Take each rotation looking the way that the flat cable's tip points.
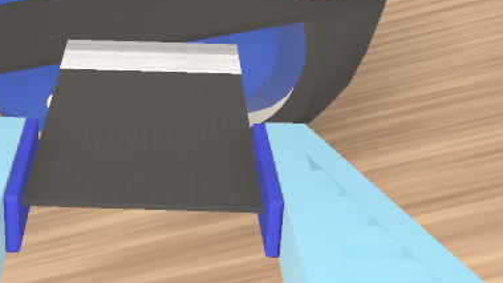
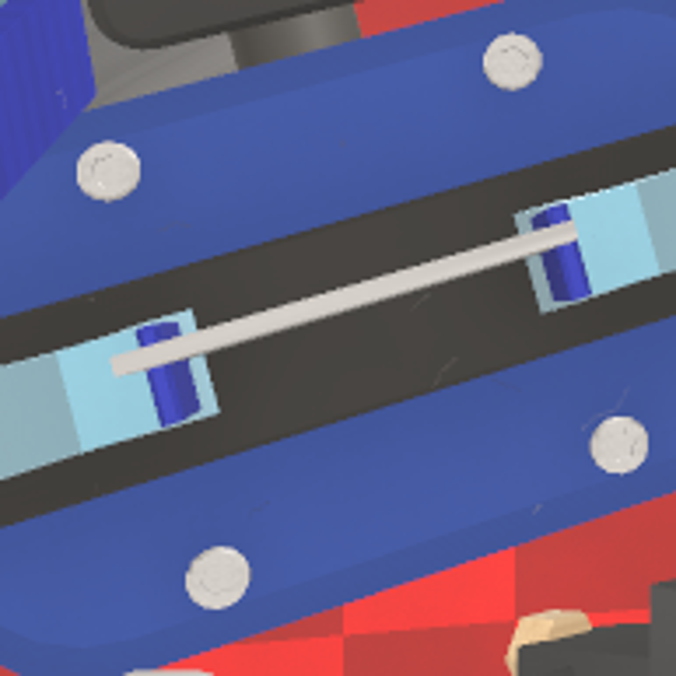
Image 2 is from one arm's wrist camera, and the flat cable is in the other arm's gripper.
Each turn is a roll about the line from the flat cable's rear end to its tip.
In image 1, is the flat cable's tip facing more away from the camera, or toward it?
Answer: Away
